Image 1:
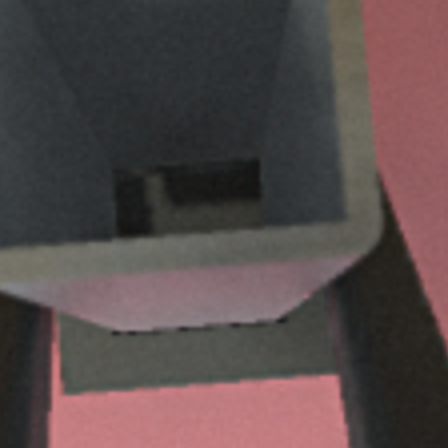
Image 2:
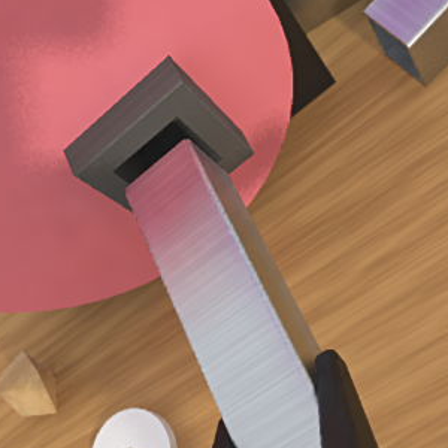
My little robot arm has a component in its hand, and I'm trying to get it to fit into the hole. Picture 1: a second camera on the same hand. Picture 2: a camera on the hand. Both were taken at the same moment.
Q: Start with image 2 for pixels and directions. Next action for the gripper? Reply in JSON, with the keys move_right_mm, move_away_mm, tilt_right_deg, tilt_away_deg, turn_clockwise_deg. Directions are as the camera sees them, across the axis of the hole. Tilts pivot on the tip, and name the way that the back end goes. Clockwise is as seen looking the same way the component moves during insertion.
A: {"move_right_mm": 0.0, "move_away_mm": 0.0, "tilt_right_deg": 0, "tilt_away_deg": 0, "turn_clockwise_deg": 0}
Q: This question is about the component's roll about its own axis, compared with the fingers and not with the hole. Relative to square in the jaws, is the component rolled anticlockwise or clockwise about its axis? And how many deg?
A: 0°
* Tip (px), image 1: [191, 237]
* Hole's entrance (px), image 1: [192, 241]
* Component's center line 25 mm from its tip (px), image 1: [187, 219]
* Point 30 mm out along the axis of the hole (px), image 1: [188, 220]
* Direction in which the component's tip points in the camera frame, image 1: [0.05, 0.13, 0.99]
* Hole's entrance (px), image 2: [169, 165]
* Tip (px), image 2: [178, 184]
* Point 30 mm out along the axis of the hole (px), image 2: [214, 258]
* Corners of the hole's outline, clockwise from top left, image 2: [112, 172], [176, 116], [223, 158], [163, 207]
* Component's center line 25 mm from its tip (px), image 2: [216, 263]
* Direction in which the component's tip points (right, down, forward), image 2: [-0.39, -0.83, 0.38]
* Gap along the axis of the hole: 6 mm
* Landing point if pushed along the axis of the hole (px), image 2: [169, 165]
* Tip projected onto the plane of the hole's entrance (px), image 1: [192, 241]
